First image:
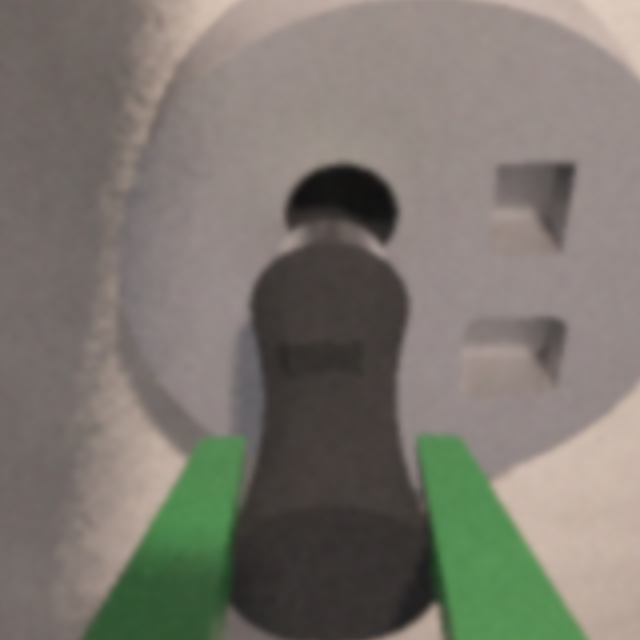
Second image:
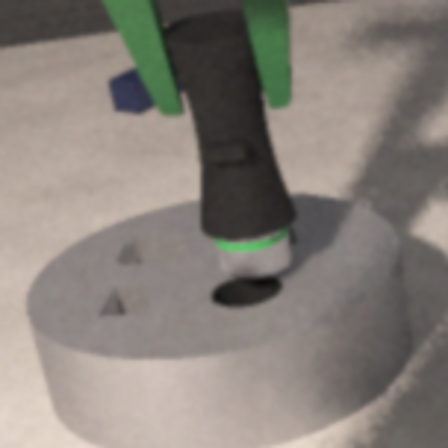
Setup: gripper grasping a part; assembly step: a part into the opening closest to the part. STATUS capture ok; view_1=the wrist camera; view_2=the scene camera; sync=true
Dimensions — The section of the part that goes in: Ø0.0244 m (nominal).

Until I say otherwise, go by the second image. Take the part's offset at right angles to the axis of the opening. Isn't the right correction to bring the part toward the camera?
Yes

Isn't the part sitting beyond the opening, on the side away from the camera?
Yes

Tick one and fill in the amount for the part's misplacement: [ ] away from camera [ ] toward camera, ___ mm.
Away from camera, 8.5 mm

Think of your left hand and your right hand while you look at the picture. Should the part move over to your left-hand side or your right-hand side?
It should move over to the left-hand side.

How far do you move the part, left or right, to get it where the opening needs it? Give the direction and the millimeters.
5.1 mm left
